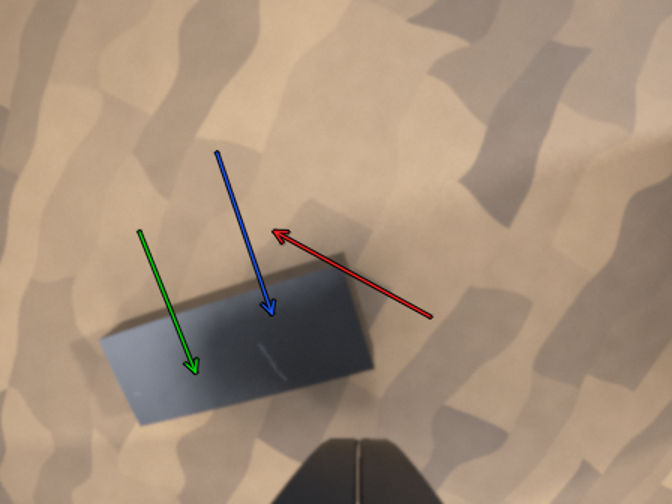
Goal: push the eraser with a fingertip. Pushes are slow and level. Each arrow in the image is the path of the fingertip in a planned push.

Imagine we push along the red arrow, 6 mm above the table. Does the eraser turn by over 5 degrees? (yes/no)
yes
